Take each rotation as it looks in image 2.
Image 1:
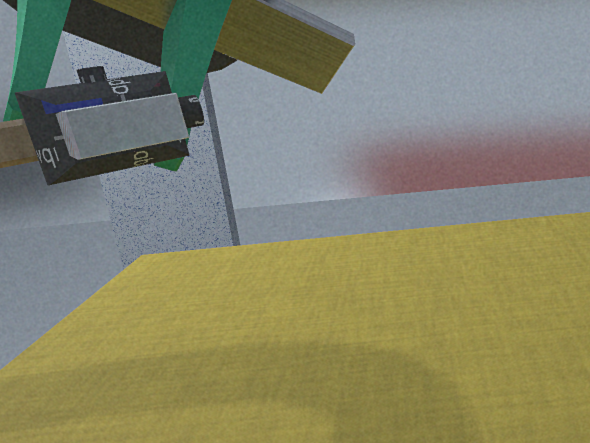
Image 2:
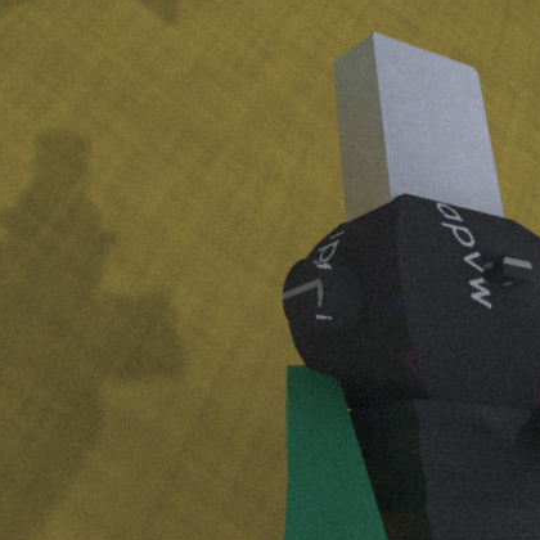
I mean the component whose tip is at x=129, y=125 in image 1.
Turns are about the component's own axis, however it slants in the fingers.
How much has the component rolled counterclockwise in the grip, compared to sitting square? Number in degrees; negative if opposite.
-31
